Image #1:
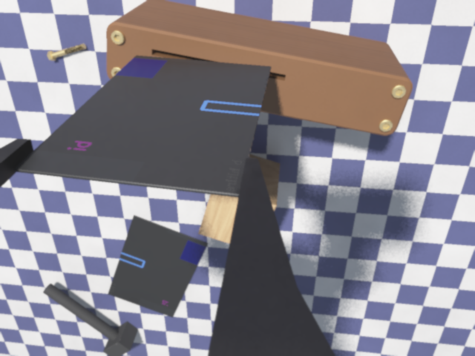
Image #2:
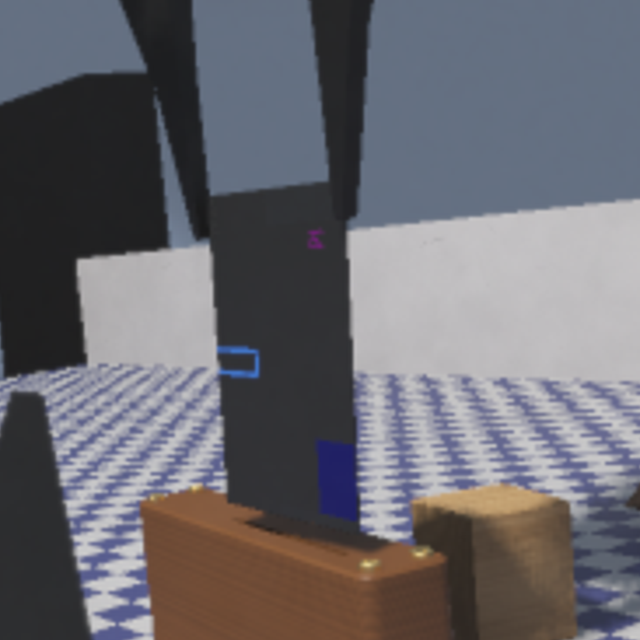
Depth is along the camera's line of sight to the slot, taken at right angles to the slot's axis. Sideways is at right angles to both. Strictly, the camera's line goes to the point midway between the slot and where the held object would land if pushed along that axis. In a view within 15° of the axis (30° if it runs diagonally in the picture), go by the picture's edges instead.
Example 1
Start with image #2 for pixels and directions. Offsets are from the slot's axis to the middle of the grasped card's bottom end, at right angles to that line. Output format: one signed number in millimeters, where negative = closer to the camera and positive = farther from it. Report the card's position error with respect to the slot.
-6

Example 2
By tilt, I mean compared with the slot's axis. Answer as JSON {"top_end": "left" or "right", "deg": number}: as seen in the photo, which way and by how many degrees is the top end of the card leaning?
{"top_end": "right", "deg": 2}

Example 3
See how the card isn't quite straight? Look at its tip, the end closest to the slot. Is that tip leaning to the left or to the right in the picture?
Left

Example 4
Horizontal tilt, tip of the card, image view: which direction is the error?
Left

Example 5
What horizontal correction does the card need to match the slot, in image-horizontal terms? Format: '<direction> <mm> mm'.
left 1 mm

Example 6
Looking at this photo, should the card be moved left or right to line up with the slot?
It should be moved left.
